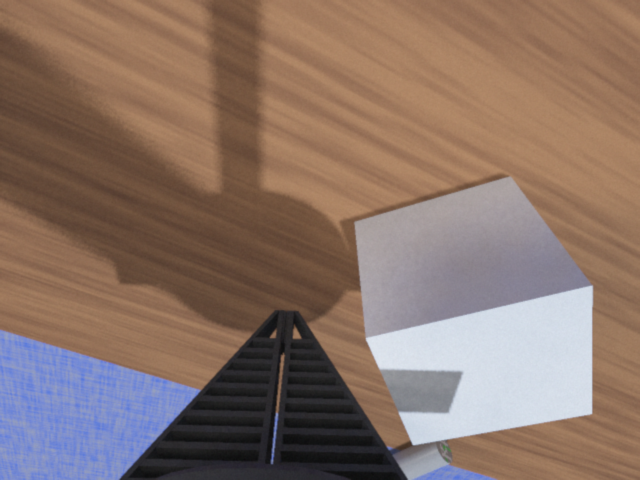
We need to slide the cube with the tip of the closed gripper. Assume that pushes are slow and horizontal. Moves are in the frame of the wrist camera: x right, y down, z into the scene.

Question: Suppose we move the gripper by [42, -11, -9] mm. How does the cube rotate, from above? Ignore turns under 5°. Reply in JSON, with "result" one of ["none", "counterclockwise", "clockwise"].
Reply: {"result": "clockwise"}
